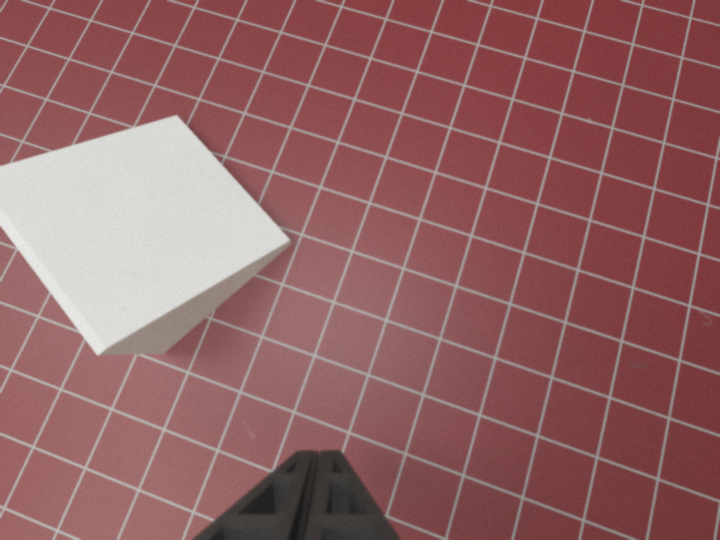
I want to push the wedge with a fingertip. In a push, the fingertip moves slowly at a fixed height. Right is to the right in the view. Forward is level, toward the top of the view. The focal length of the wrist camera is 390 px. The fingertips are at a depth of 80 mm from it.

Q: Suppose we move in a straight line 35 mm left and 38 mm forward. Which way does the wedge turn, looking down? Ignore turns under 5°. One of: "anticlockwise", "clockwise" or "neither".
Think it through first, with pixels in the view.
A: The push goes from (319, 467) to (167, 283).
In the view, it goes mostly up.
The center of mass is at (137, 234). Projected to the push's height, it's at (120, 226).
The push's line passes through the center of mass.
Pushing up, through the center of mass, slides it with almost no turn.
Answer: neither
